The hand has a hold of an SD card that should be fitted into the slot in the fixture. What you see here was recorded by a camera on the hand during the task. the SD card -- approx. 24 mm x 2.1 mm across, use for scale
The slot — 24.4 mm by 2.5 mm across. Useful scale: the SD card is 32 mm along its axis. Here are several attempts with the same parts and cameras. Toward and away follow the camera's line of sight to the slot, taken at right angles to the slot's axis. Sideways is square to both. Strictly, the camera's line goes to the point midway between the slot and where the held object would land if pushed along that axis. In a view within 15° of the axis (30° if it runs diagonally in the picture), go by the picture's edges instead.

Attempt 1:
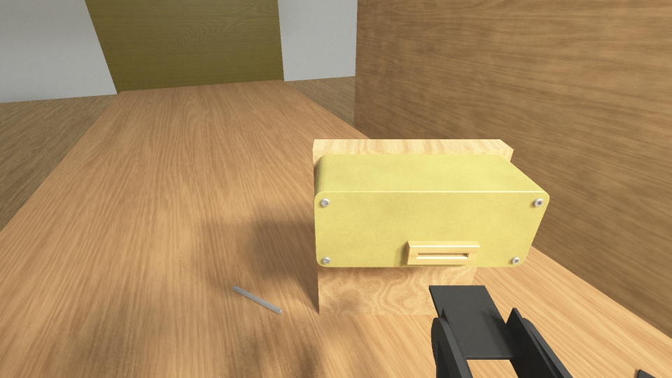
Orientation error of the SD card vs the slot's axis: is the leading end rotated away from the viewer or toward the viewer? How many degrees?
0 degrees

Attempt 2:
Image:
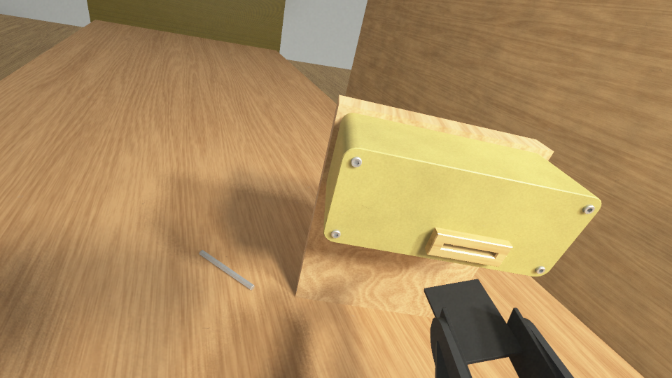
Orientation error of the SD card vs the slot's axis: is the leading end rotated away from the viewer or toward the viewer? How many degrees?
toward, 5 degrees

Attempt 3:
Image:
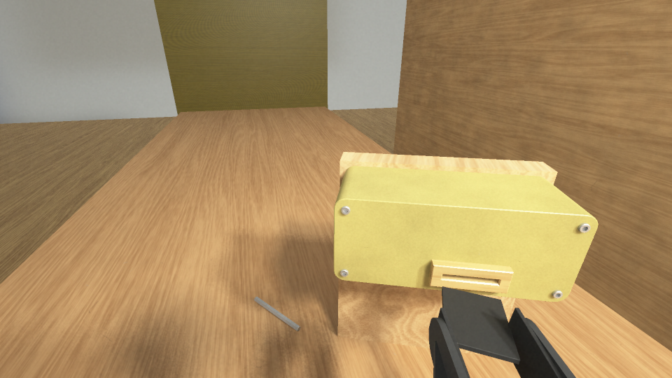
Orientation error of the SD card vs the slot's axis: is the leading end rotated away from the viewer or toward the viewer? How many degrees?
away, 9 degrees

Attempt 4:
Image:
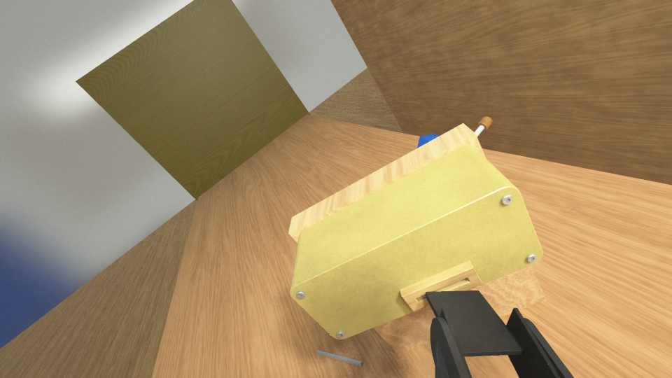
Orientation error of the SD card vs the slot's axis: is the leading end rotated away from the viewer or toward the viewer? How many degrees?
away, 8 degrees
